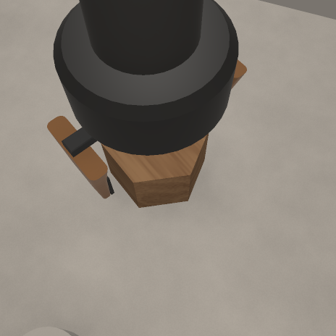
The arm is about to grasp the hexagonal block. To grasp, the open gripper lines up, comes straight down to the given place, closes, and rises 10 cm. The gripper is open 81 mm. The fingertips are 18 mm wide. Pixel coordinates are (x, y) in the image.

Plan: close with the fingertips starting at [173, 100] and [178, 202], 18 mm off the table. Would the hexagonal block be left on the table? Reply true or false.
false
